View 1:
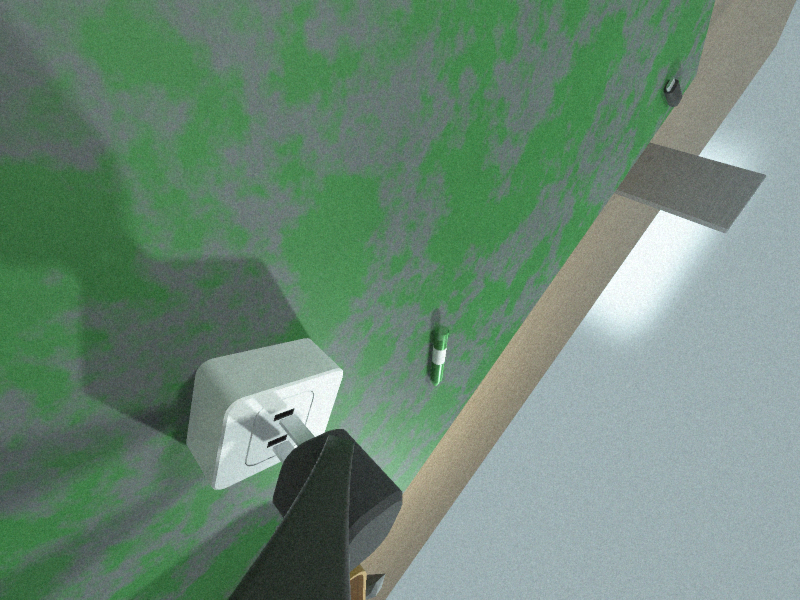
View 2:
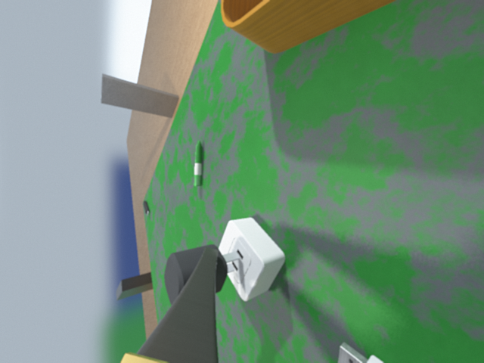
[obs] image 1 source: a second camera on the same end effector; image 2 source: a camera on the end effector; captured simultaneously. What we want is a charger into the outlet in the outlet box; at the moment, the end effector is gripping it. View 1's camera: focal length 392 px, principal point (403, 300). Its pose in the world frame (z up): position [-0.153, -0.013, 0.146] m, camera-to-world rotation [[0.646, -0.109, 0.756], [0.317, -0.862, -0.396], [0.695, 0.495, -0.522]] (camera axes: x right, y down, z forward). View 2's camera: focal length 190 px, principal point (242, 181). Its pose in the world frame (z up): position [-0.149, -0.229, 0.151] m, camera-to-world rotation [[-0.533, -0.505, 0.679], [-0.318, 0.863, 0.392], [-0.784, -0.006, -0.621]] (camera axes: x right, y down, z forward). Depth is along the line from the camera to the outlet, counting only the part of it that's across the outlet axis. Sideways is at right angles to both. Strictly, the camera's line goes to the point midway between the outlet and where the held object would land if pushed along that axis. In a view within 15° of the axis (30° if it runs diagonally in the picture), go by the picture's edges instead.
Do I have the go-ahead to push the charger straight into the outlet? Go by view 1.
Yes. It's lined up and straight, so push it straight in.

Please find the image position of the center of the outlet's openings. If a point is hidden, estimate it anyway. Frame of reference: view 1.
(280, 428)

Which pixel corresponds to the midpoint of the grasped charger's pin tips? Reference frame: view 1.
(283, 431)

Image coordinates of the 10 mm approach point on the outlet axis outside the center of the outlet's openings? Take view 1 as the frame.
(296, 447)

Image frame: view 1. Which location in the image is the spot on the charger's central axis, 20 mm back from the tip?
(316, 472)

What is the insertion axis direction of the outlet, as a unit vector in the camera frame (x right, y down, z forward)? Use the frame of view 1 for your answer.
[-0.69, -0.50, 0.52]

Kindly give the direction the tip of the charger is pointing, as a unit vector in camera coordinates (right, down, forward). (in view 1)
[-0.70, -0.49, 0.52]

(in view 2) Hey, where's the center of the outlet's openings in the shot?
(237, 260)

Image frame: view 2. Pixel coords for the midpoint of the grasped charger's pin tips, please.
(235, 261)

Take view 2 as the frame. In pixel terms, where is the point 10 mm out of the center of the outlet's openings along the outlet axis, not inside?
(226, 263)

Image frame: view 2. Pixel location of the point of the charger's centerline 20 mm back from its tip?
(211, 268)

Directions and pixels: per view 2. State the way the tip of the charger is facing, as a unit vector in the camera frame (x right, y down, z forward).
[0.78, 0.00, 0.62]

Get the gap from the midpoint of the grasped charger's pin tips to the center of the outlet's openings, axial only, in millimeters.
1.8

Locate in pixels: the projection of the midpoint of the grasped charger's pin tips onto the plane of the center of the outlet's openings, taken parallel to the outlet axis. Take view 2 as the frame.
(237, 260)

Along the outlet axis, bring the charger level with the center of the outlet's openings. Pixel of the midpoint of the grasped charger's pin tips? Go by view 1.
(280, 428)
